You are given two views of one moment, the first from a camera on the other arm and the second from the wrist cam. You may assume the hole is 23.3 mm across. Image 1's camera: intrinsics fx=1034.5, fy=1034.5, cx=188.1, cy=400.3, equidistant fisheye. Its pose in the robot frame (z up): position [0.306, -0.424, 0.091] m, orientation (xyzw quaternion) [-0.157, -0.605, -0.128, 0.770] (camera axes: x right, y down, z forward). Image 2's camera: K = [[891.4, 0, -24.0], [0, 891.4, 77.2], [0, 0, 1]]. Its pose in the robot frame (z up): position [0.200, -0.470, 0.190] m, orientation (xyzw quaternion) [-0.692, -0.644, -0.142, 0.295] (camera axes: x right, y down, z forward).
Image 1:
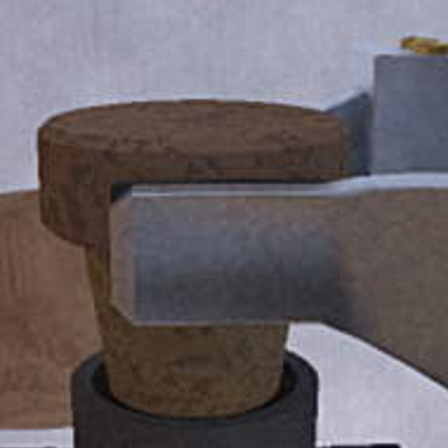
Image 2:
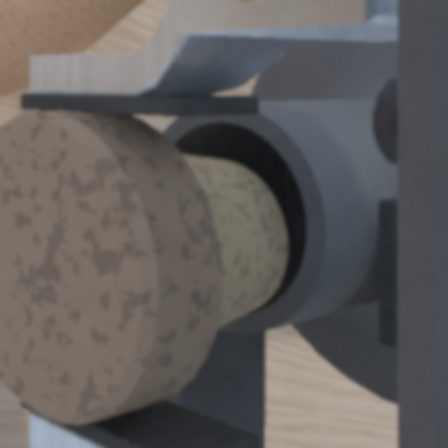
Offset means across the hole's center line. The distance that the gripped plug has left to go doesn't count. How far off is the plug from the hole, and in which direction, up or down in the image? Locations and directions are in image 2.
2.2 mm down

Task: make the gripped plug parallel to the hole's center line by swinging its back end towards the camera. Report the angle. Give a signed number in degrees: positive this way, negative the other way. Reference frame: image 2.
0

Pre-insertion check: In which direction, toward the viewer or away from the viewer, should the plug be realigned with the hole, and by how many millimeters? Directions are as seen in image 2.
Toward the viewer, 0.6 mm

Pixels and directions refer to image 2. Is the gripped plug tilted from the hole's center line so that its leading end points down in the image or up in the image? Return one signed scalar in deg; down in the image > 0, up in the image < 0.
0
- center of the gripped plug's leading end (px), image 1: (194, 382)
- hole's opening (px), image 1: (194, 376)
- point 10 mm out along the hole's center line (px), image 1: (194, 291)
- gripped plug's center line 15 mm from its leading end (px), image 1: (193, 251)
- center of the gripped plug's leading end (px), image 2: (222, 235)
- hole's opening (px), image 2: (223, 216)
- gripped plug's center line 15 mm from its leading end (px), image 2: (135, 249)
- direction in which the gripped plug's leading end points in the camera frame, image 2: [0.81, 0.00, 0.58]
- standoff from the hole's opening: 0.2 mm
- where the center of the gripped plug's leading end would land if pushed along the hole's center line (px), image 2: (223, 235)
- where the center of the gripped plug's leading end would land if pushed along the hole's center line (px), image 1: (194, 384)

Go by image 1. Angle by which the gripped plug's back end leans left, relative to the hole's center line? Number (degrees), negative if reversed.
0
